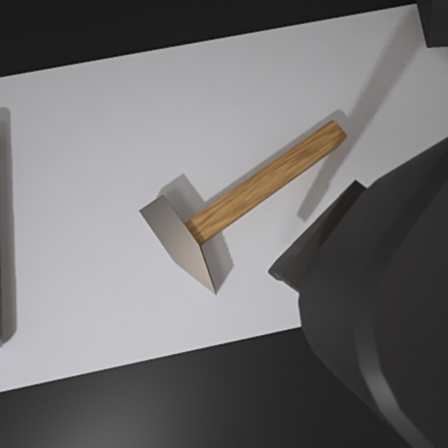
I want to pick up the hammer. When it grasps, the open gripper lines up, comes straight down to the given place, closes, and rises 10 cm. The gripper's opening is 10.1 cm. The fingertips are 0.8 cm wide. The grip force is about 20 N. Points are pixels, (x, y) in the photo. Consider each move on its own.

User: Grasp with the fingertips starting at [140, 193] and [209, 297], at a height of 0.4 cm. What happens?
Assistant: It slips out as the fingers close.

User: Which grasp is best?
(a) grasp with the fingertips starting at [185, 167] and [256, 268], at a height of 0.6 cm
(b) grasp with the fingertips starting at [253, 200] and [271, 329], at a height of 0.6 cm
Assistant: (a)

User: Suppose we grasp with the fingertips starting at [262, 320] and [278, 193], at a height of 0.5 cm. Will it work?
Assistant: No.
